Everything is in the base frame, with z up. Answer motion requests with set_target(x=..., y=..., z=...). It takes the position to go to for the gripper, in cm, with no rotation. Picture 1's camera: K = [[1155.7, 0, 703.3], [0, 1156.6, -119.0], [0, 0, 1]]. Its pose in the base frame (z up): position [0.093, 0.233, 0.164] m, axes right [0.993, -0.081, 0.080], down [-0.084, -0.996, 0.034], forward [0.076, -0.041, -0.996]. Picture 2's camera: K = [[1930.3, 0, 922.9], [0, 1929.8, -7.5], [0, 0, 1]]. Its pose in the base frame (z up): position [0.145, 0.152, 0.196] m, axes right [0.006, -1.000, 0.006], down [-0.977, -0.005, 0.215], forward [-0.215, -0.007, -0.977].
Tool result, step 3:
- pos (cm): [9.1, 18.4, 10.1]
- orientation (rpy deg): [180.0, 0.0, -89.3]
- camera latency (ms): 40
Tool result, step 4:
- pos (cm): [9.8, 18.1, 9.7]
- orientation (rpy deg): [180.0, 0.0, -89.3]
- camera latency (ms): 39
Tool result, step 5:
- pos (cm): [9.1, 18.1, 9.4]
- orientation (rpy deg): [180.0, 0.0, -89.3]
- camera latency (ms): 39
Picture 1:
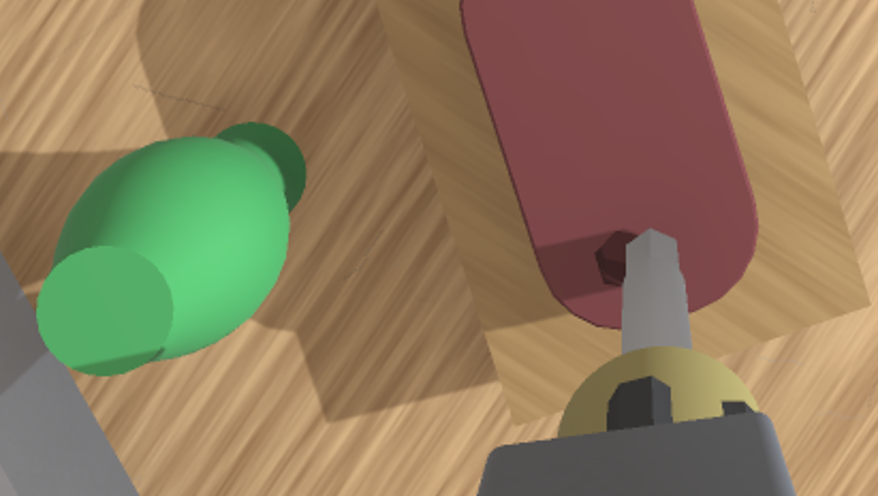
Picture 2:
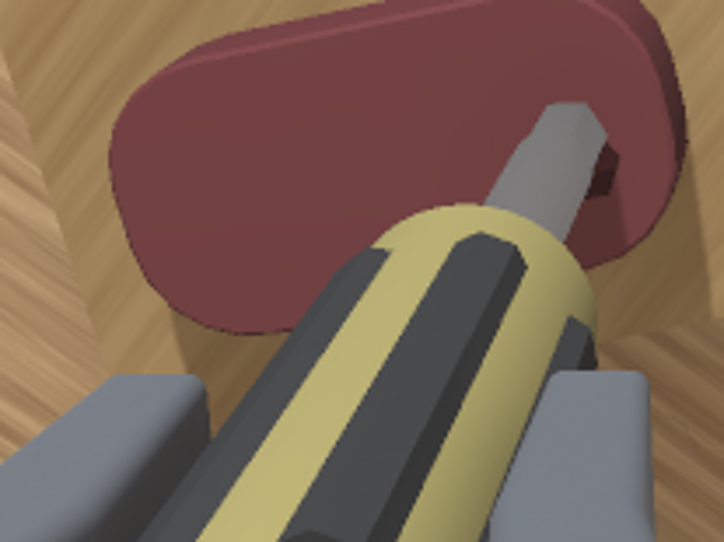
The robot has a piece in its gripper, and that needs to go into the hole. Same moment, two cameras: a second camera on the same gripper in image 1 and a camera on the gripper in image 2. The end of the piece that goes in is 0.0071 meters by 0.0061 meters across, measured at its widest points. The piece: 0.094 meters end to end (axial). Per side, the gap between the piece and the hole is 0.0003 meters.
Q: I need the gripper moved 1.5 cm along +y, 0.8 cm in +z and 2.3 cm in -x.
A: set_target(x=6.8, y=19.6, z=10.2)
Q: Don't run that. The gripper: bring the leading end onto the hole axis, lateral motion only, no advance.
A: set_target(x=8.8, y=18.0, z=9.4)
